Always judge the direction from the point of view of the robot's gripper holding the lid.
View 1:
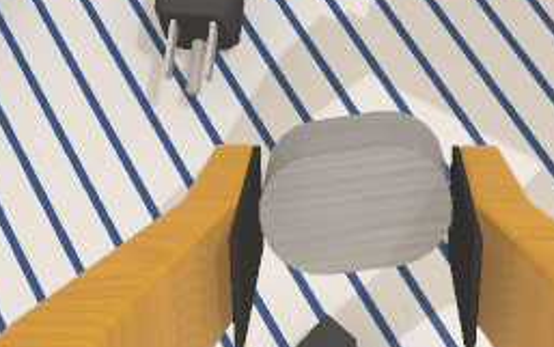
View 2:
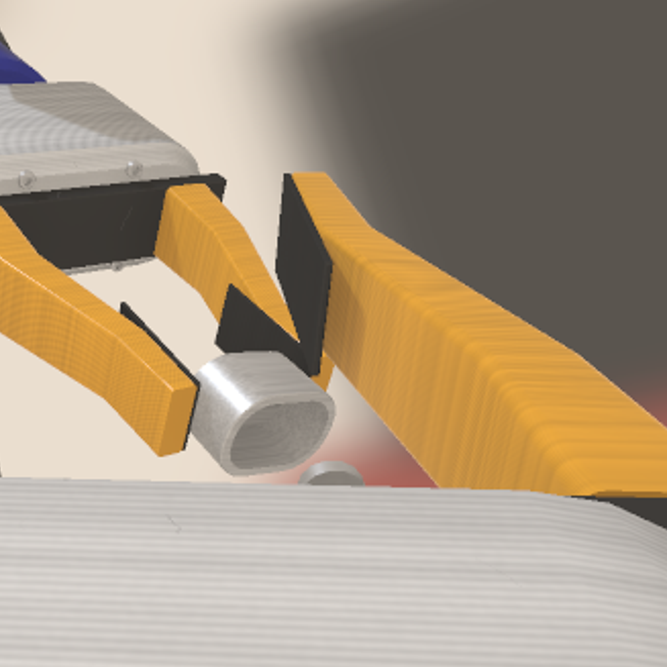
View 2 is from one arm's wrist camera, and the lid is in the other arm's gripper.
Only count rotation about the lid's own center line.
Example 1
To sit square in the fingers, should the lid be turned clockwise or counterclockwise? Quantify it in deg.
Clockwise, 9.5 deg
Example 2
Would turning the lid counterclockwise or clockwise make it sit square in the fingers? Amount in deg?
Clockwise, 9.5 deg
